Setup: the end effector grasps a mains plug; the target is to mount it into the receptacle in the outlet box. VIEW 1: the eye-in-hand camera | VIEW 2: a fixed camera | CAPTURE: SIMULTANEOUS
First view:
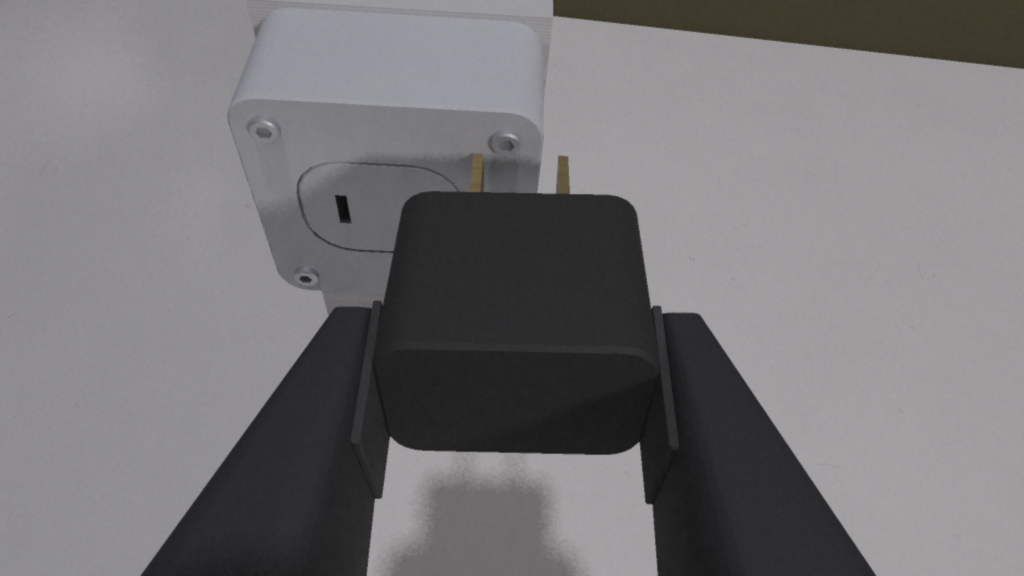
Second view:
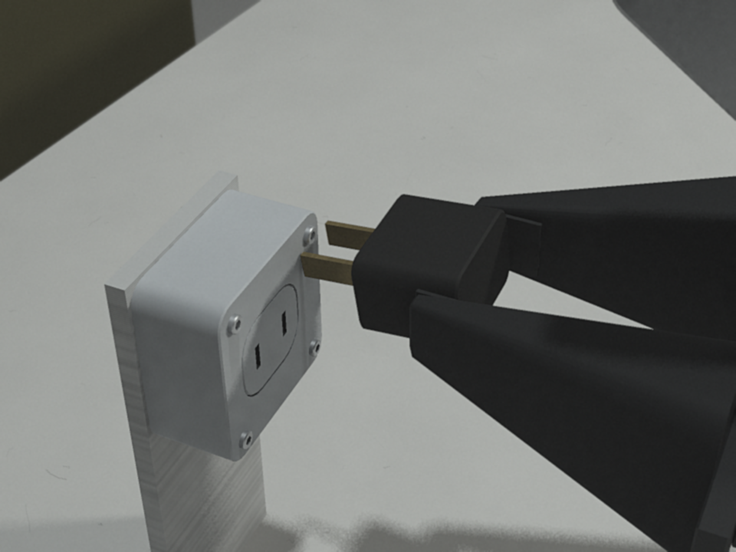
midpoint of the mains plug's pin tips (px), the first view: x=520, y=170
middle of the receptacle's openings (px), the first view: x=382, y=211
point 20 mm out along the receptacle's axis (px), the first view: x=364, y=310
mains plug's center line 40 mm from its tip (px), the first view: x=515, y=384
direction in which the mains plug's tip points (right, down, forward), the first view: [0.02, -0.73, 0.69]
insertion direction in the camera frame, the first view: [0.02, -0.80, 0.60]
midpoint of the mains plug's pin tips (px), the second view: x=315, y=247
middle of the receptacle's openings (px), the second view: x=271, y=339
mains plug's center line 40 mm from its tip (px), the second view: x=472, y=276
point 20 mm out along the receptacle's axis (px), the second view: x=349, y=364
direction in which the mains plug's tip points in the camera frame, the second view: [-0.90, -0.17, 0.41]
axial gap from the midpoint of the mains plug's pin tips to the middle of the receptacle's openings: 0.5 mm
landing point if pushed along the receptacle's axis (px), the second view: x=313, y=247
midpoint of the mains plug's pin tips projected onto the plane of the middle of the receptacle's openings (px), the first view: x=520, y=168
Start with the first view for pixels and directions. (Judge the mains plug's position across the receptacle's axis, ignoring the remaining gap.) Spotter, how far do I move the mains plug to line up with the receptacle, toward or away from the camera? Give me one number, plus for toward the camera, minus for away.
-13.3 mm
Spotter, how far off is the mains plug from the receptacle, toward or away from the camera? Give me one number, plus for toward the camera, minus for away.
+13.3 mm
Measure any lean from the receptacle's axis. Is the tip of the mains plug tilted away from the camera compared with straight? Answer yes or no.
yes
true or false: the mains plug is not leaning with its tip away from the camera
false
